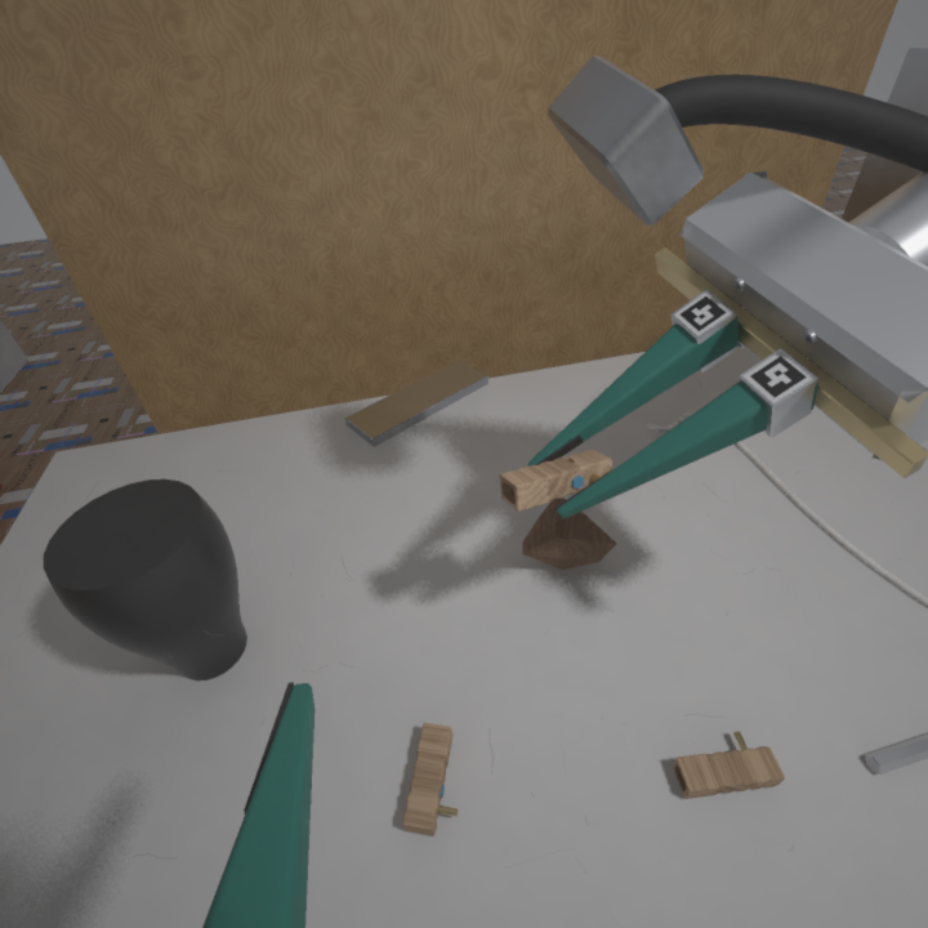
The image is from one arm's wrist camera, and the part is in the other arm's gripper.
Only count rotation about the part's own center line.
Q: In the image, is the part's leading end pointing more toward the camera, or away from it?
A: toward
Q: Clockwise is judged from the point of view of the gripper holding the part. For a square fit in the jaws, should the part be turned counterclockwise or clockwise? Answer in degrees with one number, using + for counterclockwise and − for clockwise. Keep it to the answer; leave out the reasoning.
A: 28.3
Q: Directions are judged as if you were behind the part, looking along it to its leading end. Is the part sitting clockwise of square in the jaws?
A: yes
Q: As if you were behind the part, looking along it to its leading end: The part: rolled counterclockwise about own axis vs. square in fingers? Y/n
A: no
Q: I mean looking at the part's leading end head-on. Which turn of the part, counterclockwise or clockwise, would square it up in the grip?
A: clockwise
